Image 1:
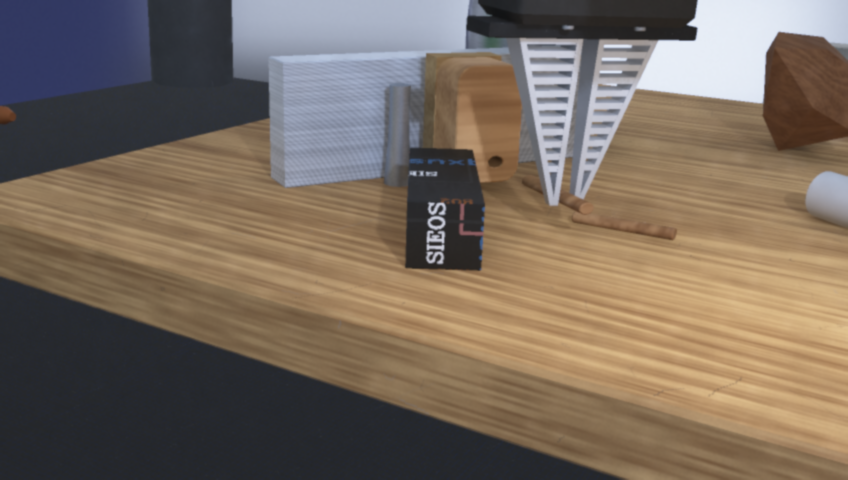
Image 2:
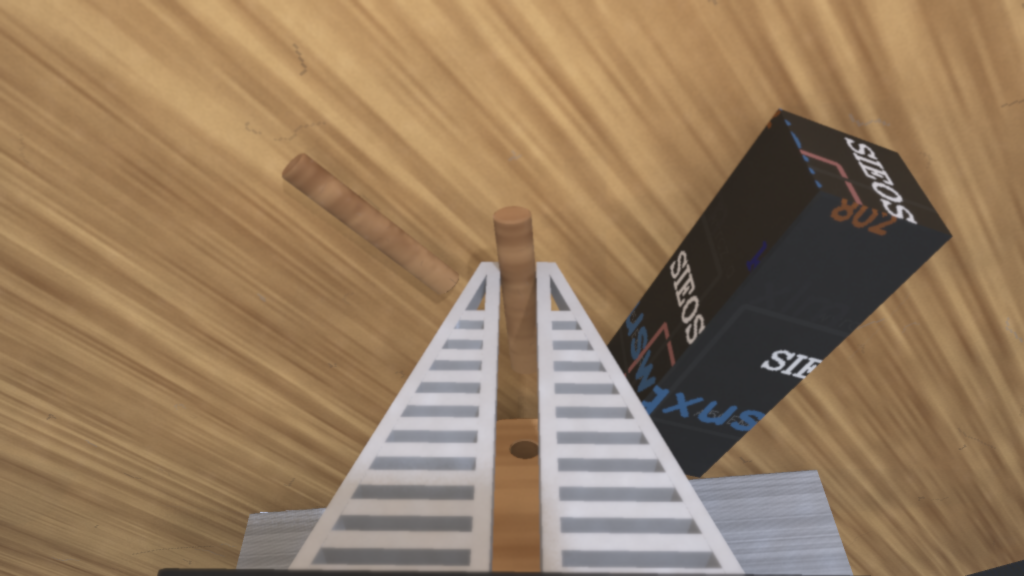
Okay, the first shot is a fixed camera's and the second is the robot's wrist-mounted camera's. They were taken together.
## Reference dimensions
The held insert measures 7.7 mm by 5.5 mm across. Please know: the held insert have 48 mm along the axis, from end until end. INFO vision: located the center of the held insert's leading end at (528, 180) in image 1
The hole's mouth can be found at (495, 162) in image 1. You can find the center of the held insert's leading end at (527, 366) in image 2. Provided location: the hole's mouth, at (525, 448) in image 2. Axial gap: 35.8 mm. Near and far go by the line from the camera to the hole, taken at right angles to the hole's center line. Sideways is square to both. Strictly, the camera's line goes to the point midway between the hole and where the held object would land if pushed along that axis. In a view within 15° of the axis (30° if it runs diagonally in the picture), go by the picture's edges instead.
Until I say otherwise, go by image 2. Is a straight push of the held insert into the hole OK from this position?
No. Tilt the held insert's back end 4 deg to the right, pivoting on its leading end. Then slide it straight in.
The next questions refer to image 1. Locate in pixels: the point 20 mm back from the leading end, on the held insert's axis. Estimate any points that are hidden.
(551, 191)
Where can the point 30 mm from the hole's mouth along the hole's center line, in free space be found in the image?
(522, 177)
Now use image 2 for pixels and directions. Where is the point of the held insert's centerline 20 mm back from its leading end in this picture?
(521, 309)
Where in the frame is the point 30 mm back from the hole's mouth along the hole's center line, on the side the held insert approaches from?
(526, 381)
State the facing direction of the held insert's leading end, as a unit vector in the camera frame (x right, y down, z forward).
[0.08, 0.71, 0.70]
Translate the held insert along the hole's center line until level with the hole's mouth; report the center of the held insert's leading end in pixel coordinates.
(525, 448)
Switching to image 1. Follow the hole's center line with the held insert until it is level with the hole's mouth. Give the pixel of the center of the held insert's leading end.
(495, 162)
